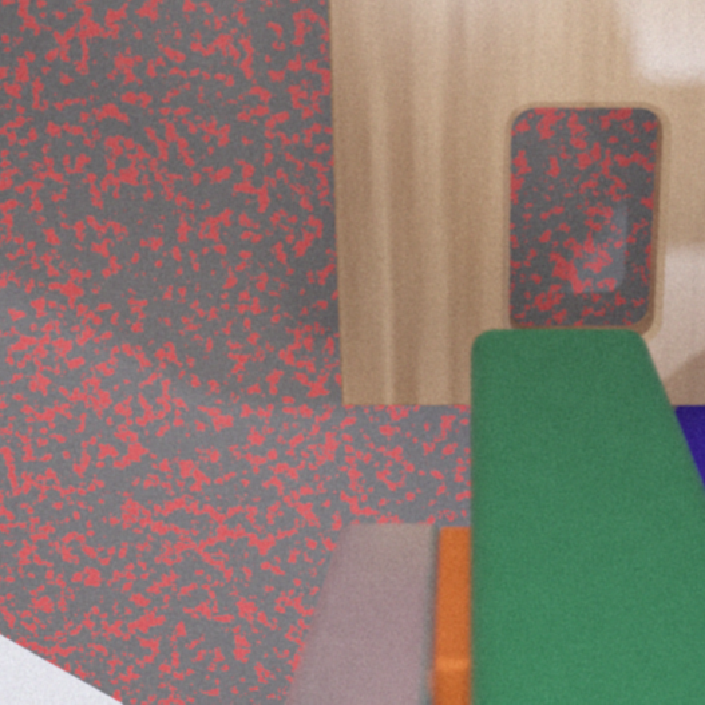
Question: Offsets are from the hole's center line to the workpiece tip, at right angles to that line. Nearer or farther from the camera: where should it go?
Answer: nearer
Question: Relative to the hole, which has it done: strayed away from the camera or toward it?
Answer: away
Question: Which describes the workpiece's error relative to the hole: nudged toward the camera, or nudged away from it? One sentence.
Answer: It's nudged away from the camera.
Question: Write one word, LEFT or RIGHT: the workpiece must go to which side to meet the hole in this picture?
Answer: RIGHT
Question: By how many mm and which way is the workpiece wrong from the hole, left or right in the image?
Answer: 9.9 mm left
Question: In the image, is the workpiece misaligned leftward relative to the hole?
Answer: Yes
